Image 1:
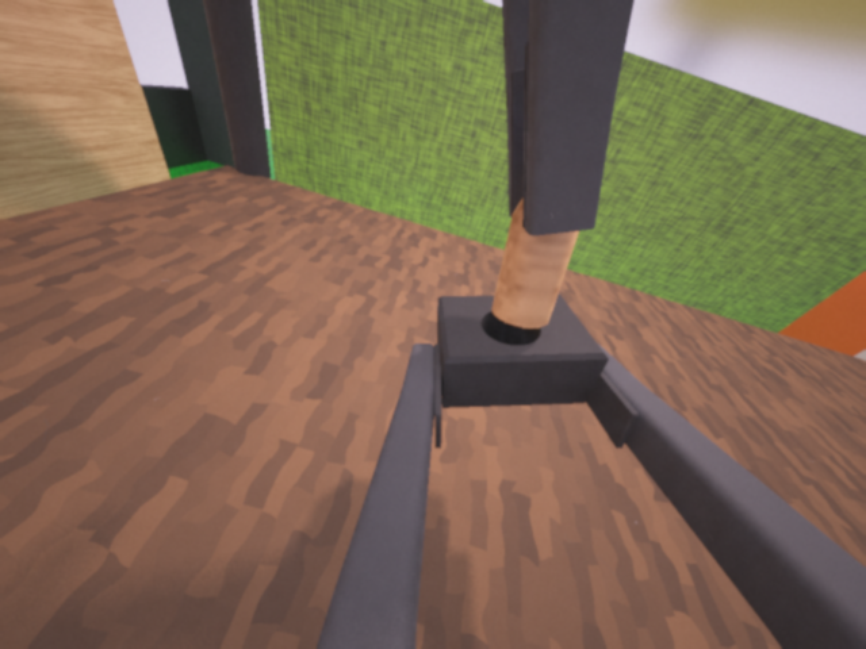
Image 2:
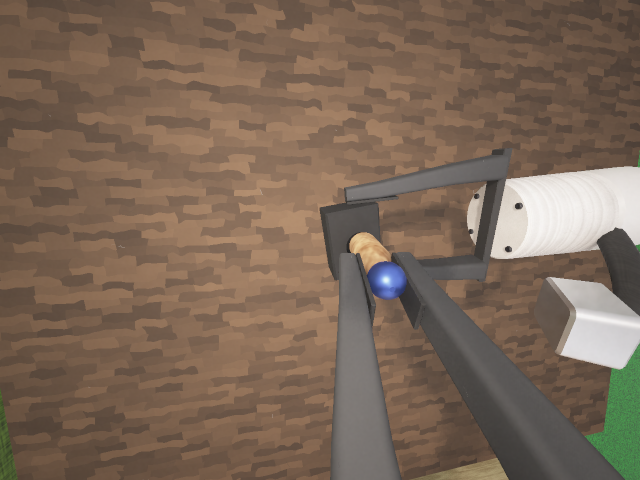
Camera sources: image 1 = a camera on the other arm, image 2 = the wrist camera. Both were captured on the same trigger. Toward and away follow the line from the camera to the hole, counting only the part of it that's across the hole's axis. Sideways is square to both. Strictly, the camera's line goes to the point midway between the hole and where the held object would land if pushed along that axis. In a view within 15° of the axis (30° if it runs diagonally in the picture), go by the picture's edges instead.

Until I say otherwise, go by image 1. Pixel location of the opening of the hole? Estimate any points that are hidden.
[510, 325]
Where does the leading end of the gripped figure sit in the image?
[519, 315]
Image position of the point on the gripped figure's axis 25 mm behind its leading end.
[538, 247]
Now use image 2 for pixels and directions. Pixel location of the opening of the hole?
[360, 245]
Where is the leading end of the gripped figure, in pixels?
[362, 245]
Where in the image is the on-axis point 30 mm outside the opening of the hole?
[376, 262]
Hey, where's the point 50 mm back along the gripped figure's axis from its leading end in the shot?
[382, 274]
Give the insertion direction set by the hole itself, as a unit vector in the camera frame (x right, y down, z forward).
[-0.16, -0.33, 0.93]
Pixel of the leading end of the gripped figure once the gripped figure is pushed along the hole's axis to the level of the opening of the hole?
[360, 243]
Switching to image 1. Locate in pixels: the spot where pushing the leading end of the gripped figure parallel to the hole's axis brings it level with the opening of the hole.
[516, 326]
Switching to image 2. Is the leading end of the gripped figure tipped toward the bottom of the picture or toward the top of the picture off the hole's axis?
Down
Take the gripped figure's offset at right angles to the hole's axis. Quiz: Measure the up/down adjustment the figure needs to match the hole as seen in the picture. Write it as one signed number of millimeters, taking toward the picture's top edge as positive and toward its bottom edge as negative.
-2.3 mm
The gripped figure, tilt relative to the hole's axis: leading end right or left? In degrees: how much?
Right, 9°
